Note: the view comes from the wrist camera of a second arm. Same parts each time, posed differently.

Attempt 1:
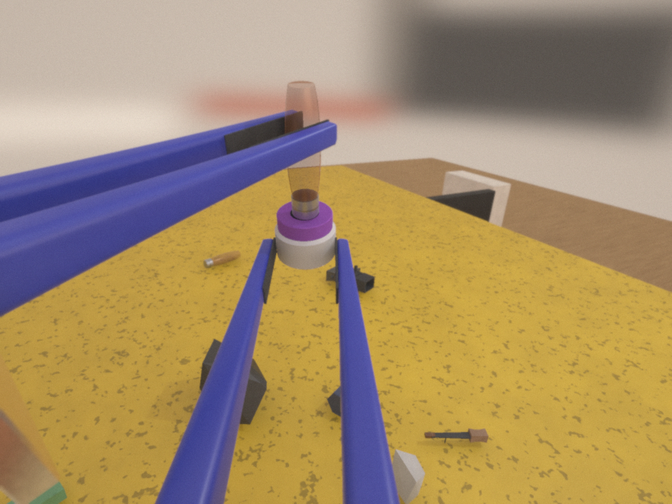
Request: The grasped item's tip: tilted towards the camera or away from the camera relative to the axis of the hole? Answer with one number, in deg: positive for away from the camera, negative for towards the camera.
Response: 1

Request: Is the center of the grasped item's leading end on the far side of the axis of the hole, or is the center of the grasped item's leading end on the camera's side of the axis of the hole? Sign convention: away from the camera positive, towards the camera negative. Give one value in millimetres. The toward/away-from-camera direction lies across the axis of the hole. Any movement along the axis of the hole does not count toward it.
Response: -2.7

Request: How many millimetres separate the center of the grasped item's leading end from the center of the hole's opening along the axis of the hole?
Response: 1.5 mm

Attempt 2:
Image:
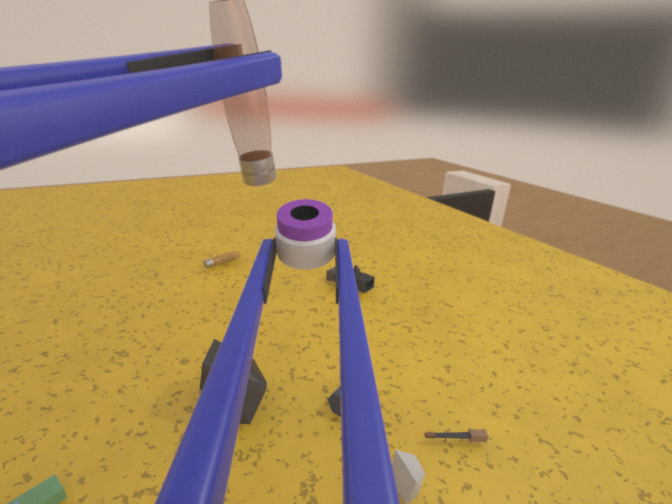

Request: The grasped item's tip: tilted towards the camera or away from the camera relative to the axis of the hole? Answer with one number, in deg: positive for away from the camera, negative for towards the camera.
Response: -5

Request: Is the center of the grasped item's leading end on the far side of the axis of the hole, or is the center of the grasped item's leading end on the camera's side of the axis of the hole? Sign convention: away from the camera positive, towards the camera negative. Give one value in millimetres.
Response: -24.5

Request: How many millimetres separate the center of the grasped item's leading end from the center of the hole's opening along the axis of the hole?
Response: 30.3 mm
